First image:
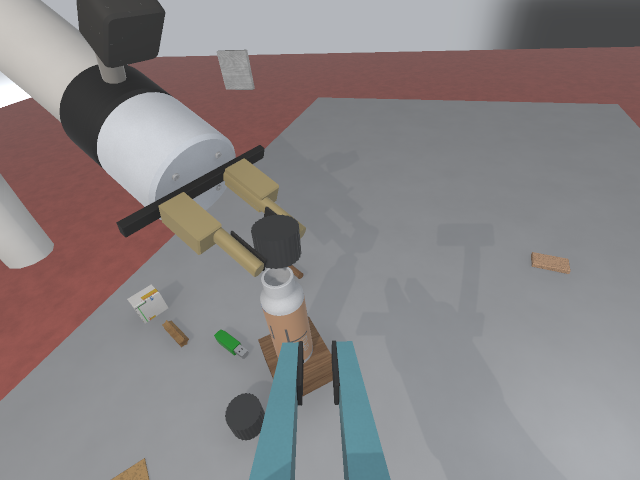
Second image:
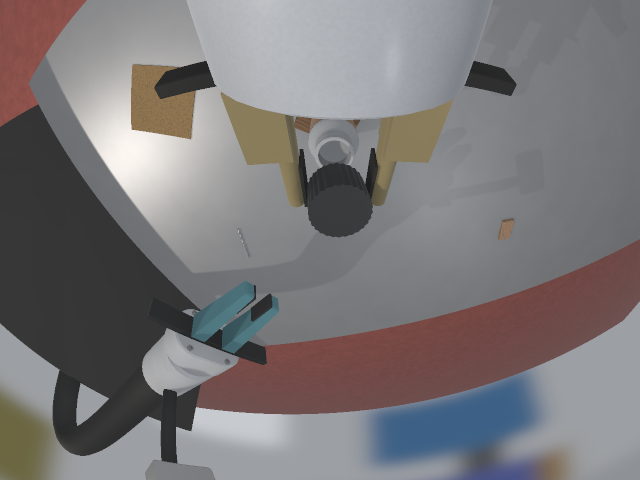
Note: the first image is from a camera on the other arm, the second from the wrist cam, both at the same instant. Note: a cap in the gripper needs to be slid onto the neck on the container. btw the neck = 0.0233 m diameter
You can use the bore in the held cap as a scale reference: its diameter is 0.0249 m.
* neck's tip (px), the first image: (277, 275)
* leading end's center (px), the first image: (278, 254)
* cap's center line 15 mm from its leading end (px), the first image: (276, 235)
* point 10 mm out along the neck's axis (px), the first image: (274, 265)
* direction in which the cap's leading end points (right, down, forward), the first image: [0.03, 0.80, 0.59]
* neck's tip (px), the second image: (334, 155)
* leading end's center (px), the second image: (335, 188)
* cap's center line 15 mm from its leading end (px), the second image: (339, 205)
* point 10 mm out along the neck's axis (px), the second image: (335, 163)
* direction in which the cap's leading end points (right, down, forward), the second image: [-0.06, -0.67, 0.74]
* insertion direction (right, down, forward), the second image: [0.02, -0.67, 0.74]
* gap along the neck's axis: 25.0 mm
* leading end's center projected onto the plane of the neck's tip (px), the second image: (334, 166)
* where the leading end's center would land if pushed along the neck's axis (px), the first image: (284, 280)

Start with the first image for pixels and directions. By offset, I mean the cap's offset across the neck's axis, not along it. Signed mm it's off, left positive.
-4.4 mm

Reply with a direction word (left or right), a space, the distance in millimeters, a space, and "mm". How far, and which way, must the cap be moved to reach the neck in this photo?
left 4.4 mm

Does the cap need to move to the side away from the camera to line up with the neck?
Yes

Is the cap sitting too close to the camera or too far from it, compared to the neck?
Too close

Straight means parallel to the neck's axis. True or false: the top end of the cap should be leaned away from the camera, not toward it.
False

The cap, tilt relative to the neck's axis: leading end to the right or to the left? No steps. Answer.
left

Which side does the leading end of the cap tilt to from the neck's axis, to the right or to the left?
left

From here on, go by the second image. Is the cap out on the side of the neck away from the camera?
Yes

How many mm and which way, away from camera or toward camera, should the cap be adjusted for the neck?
7.4 mm toward the camera.
